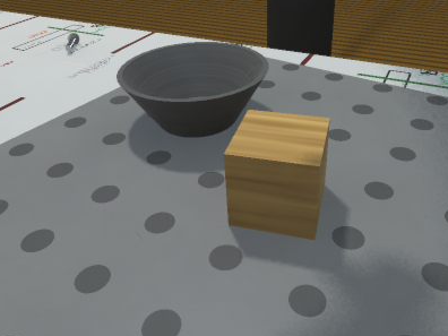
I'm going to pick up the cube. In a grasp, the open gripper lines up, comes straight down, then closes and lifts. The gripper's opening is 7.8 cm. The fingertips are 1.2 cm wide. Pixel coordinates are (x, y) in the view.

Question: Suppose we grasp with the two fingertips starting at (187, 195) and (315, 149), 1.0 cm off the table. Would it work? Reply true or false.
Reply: false
